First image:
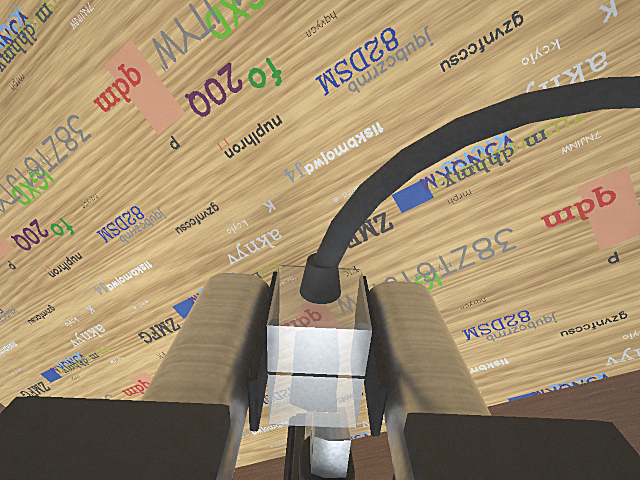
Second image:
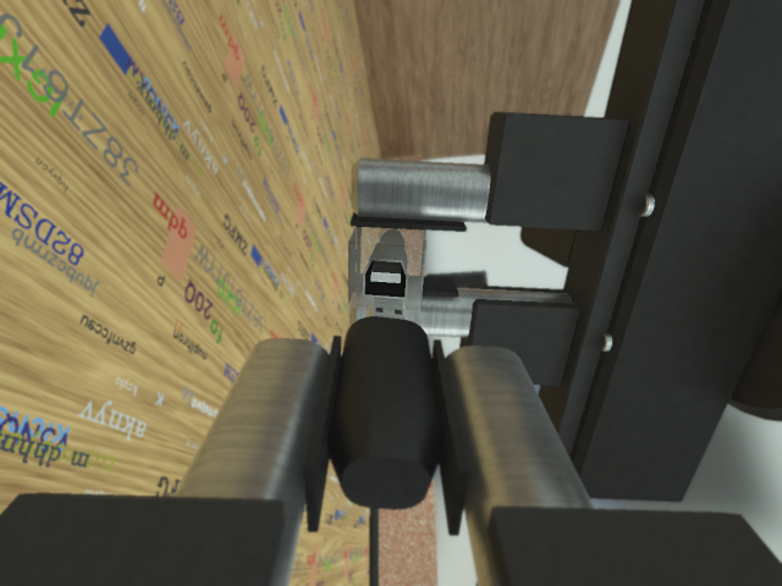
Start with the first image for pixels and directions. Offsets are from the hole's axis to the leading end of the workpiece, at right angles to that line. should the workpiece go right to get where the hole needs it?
no
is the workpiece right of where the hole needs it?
yes
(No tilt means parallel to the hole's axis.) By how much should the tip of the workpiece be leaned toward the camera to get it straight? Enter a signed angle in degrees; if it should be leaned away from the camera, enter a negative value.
4°
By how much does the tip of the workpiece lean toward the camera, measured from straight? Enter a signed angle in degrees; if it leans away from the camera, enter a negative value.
-4°
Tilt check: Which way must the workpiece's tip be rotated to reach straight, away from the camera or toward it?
The tip must be rotated 4° toward the camera.
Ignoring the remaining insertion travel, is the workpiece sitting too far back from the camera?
No.
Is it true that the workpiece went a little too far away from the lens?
No
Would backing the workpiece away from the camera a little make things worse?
No
